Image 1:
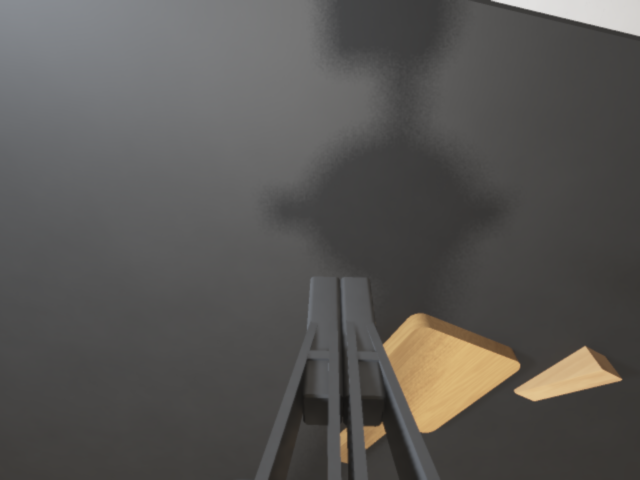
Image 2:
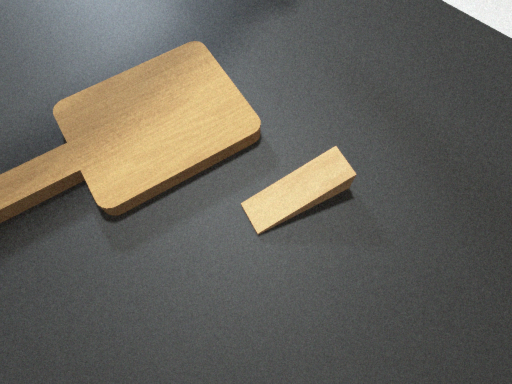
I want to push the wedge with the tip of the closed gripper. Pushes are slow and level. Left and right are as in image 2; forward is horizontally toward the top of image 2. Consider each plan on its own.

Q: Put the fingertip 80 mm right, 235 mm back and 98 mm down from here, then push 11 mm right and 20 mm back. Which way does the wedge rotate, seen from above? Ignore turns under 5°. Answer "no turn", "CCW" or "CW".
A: CW

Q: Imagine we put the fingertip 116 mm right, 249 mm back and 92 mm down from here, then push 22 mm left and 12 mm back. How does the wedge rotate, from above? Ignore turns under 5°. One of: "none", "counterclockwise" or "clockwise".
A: none

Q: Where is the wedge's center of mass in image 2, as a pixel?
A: (308, 186)

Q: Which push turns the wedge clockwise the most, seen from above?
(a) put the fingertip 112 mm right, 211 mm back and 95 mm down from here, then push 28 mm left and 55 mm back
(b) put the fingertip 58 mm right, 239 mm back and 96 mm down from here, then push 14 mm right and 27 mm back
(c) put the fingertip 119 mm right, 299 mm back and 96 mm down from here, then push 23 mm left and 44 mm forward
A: (a)

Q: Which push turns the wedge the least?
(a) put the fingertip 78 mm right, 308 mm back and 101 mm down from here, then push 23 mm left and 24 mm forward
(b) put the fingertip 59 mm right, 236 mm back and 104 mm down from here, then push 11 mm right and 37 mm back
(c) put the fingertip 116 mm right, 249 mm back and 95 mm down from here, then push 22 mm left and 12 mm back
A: (c)

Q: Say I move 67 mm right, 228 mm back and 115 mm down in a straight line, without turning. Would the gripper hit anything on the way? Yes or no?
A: Yes

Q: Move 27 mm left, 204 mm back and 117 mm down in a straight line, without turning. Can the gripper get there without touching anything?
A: No
